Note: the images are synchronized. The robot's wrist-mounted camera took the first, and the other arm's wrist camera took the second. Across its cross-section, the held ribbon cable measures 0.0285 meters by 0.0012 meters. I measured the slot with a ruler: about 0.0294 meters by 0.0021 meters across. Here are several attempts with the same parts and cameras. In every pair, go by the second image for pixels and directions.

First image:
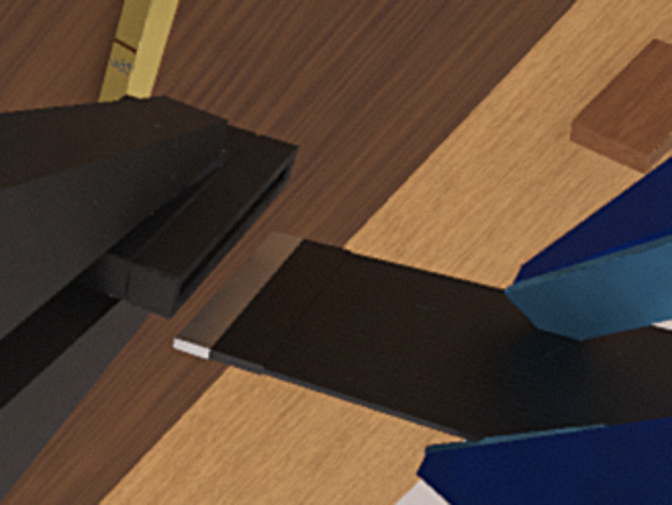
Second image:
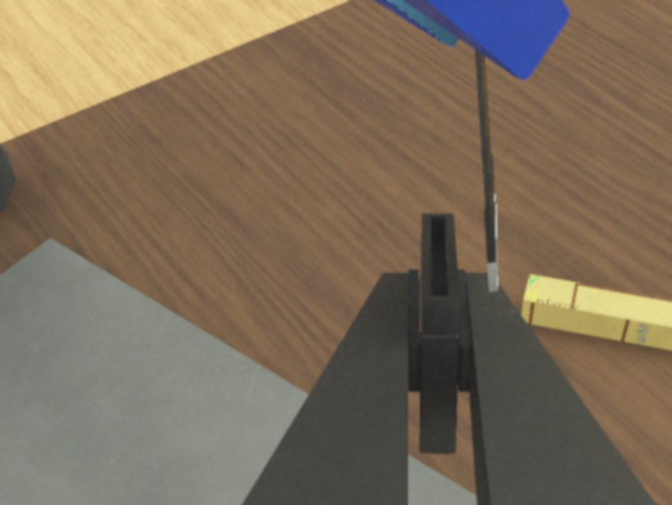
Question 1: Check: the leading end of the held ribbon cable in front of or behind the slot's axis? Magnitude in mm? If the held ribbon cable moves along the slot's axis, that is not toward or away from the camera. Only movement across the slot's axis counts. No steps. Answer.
0.7 mm behind
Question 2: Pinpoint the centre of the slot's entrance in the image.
[438, 251]
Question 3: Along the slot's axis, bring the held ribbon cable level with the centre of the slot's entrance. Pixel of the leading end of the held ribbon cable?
[493, 251]

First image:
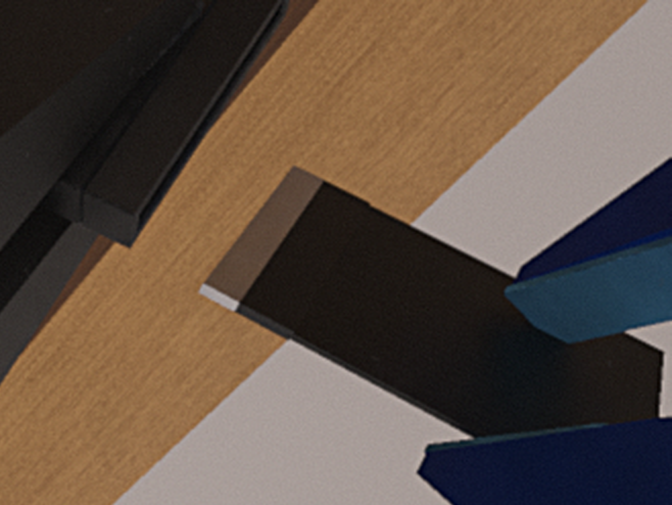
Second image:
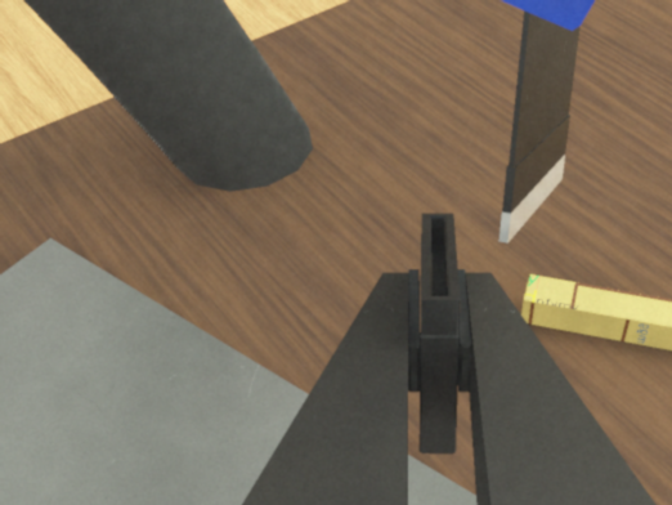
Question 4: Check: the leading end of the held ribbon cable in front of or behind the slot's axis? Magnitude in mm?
1.2 mm behind
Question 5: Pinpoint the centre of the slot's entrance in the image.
[438, 251]
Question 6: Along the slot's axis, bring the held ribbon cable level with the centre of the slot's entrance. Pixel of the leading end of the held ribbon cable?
[530, 251]

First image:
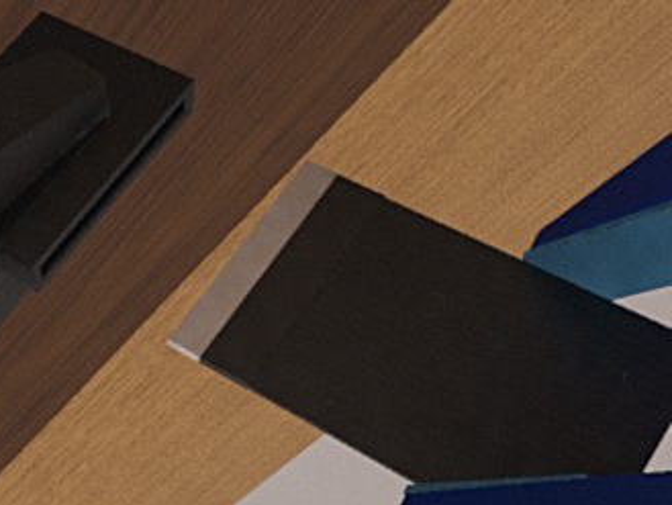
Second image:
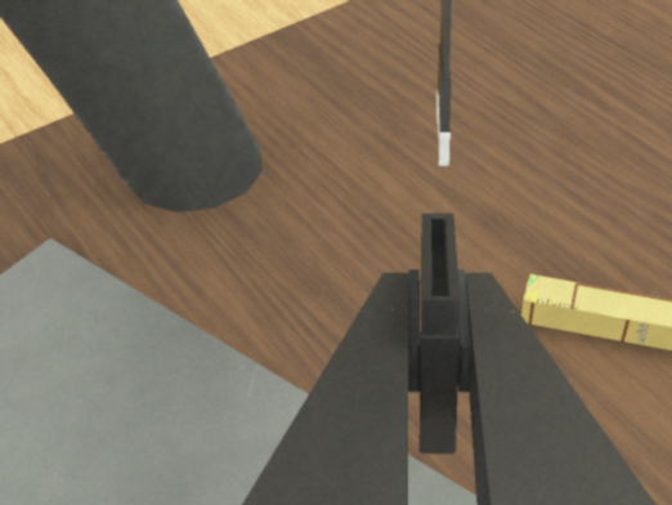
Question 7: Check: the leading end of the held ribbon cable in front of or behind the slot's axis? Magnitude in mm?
0.0 mm
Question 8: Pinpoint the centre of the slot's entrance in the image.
[438, 251]
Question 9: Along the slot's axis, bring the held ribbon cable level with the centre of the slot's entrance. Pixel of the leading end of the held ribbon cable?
[440, 251]
